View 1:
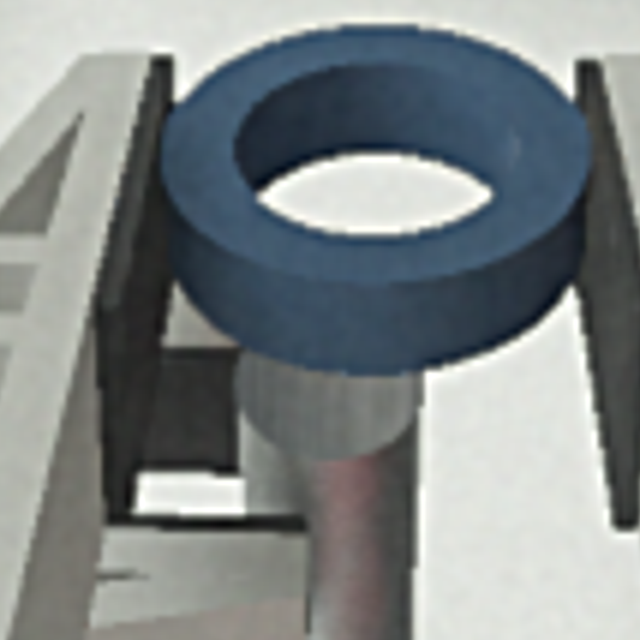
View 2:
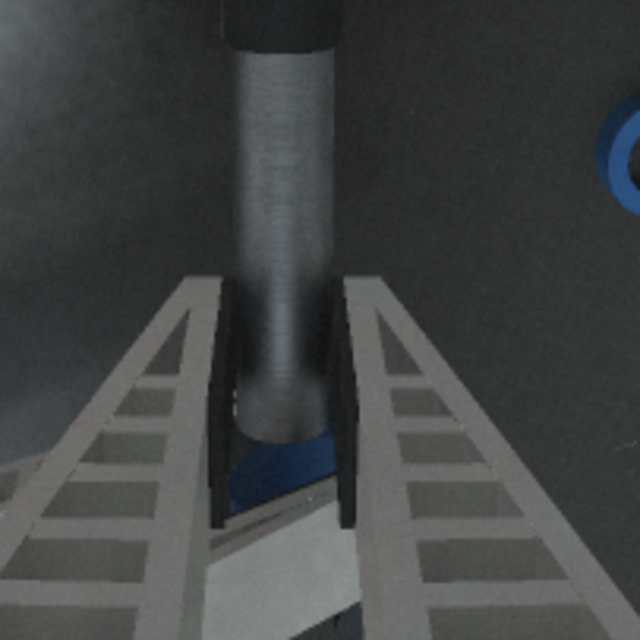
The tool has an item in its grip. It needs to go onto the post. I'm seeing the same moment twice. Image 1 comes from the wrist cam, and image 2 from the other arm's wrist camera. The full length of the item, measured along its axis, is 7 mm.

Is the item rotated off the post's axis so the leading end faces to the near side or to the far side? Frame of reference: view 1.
Near side
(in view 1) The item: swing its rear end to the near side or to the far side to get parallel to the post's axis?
Near side
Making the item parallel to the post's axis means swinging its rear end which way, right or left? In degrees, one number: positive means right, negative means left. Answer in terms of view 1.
+1
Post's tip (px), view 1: [329, 381]
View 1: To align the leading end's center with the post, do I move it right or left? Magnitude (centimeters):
Left, 0.28 cm
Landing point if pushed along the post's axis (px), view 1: [375, 318]
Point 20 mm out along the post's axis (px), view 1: [325, 162]
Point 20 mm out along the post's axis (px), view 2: [282, 560]
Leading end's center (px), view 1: [376, 239]
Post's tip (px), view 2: [282, 421]
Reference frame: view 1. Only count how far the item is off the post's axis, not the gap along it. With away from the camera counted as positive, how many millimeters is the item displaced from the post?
4.6 mm
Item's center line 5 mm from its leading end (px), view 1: [375, 170]
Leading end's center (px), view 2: [319, 466]
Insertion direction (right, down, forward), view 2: [0.00, -0.92, -0.39]
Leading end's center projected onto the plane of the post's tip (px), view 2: [320, 411]
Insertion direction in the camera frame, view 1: [0.01, 0.67, 0.74]
